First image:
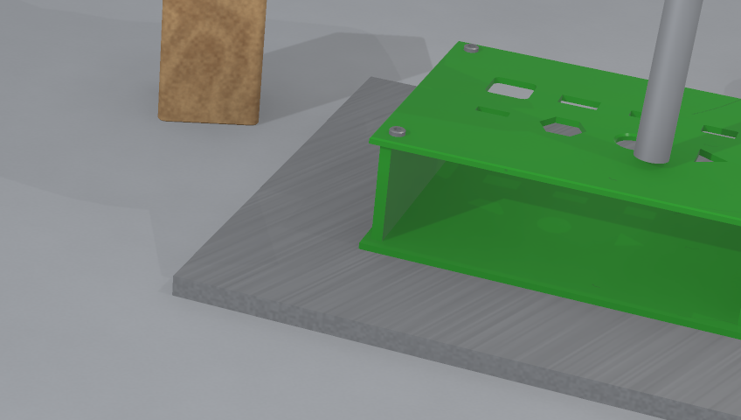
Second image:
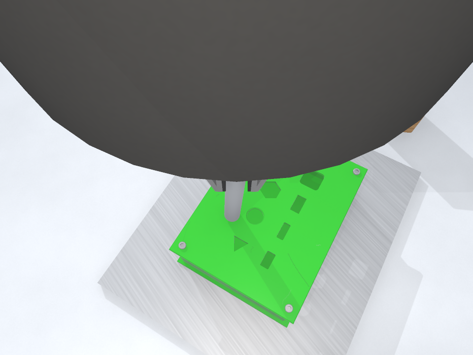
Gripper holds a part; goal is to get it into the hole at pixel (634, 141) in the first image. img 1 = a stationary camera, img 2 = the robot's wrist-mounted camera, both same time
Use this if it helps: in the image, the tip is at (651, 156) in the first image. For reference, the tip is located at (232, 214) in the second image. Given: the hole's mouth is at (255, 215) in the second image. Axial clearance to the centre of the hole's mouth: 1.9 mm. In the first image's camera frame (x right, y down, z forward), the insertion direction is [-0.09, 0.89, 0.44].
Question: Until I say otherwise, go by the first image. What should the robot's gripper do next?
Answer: Swing the part's top 2.1° left and 3.9° toward the camera, pivoting on its tip. Shift the part 4.8 mm left and 12.5 mm away from the camera. Then slide it straight in.
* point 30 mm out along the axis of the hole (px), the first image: (652, 31)
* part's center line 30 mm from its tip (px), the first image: (675, 42)
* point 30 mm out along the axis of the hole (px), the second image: (257, 195)
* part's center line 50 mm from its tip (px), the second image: (235, 182)
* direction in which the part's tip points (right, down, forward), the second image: [-0.04, 0.37, 0.93]
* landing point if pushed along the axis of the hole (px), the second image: (232, 215)
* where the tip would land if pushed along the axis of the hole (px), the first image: (650, 163)

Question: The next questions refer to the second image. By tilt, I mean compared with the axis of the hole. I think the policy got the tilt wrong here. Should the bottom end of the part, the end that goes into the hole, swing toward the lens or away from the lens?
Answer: toward

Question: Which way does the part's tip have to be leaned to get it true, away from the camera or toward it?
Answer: Toward
